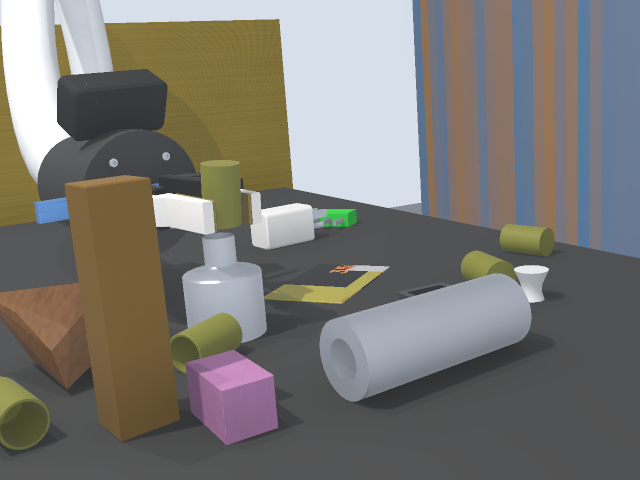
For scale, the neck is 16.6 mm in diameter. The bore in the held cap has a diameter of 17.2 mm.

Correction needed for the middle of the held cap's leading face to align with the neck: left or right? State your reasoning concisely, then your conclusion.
Lower end at (222, 224), neck at (218, 235)
Gap along the axis ≈ 6.2 mm
Pushed straight on, it lands at (223, 236)
Its miss has a component of 5.6 px right
Scale that way ≈ 1.95 px/mm
Offset = 5.6 / 1.95 = 2.9 mm
Final answer: Left
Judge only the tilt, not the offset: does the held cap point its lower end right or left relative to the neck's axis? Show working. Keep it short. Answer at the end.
Lower end at (222, 224)
30 mm back along its center line: (220, 166)
If it were straight, that would be at (216, 166)
The difference has a component of 3.6 px right
At about 2.0 px/mm, that's 3.6 / 2.0 = 1.8 mm
Its top leans asin(1.8 / 30) = 3° that way, so its lower end points left
Final answer: Left
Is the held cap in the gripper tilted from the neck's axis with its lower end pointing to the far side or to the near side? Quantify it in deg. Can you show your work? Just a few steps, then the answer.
If it were straight, the held cap would be seen about 80° from end-on
It's seen about 75° from end-on
Its top leans 80 - 75 = 5° to the near side, so its lower end points to the far side
Final answer: Far side, 5°
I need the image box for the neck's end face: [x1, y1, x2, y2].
[202, 232, 233, 238]
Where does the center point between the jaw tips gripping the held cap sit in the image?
(233, 213)
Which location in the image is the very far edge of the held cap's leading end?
(222, 219)
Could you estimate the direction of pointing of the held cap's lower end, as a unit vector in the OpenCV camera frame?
[0.00, 0.96, 0.28]
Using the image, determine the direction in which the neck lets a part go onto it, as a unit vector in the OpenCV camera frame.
[0.07, 0.98, 0.20]
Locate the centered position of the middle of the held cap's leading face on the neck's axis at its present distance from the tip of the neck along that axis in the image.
(216, 223)
